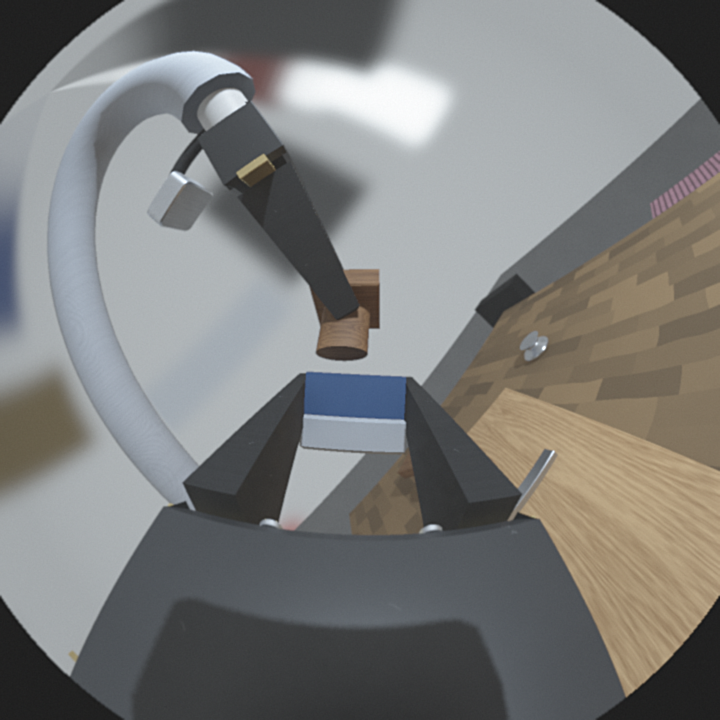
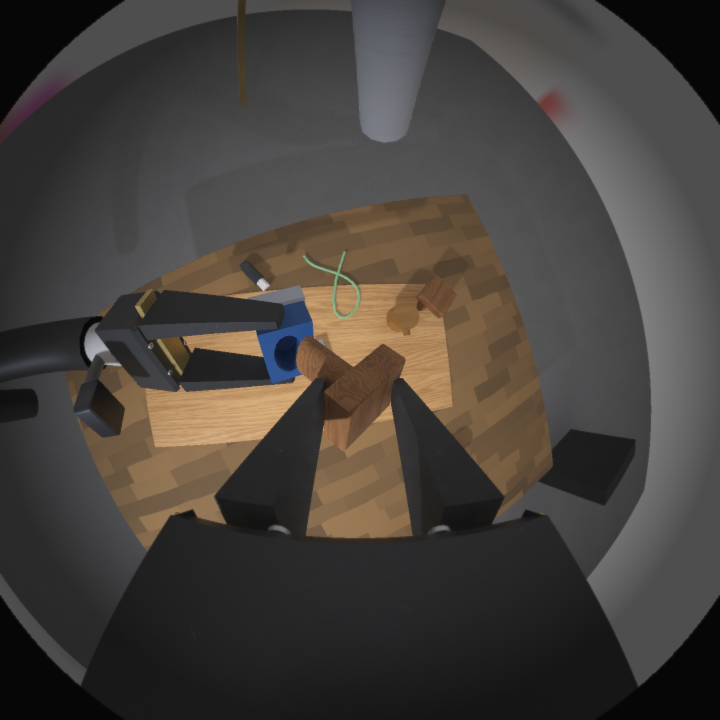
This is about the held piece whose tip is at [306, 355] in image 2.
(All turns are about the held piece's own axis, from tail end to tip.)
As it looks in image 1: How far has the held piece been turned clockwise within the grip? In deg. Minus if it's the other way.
-10

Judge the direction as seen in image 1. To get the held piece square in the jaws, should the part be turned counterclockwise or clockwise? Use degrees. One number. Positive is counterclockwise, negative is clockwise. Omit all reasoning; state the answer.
-10
